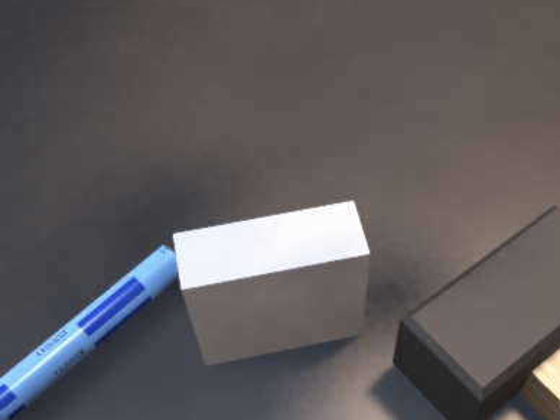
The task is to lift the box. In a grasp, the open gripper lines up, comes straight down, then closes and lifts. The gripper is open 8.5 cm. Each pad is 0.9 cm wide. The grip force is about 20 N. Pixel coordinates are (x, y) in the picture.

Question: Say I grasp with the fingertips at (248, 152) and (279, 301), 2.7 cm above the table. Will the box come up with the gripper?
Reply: No
